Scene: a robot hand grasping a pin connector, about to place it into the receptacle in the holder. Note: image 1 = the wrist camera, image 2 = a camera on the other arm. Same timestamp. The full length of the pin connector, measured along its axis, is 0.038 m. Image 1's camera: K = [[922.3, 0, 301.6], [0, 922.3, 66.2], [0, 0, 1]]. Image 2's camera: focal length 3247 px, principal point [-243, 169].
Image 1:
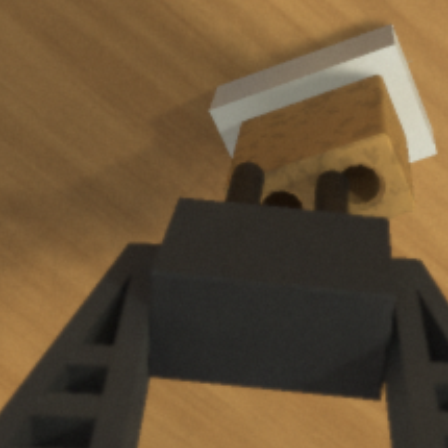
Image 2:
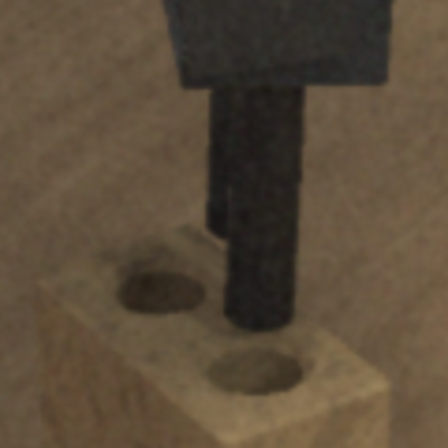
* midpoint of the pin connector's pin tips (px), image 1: [290, 180]
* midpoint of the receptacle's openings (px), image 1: [319, 199]
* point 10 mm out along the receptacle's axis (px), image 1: [317, 236]
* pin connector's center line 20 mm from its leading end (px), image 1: [280, 252]
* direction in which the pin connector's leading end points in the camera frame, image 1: [0.05, -0.32, 0.95]
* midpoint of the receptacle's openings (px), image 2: [206, 323]
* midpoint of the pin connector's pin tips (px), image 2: [248, 269]
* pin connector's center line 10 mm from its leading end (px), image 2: [254, 142]
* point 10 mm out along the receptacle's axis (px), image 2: [205, 197]
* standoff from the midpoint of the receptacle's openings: 1.5 mm
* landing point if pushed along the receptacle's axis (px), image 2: [249, 287]
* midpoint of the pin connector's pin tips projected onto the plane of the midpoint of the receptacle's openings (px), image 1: [291, 176]
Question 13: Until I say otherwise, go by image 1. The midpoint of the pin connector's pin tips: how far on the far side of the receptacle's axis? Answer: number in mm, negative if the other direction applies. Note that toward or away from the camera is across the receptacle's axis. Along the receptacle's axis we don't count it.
-3.4
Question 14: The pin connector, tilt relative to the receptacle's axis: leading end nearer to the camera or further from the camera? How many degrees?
2° further
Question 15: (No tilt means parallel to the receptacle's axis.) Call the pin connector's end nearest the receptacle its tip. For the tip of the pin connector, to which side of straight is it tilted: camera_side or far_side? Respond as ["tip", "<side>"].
["tip", "far_side"]
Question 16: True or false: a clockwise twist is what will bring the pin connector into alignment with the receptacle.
False
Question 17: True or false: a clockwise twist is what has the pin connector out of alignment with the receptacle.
True
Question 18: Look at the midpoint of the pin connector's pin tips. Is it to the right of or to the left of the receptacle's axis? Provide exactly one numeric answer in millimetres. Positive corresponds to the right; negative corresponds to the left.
-4.4
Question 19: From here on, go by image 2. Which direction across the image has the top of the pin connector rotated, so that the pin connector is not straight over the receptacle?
Right
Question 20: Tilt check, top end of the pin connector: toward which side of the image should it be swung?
Left
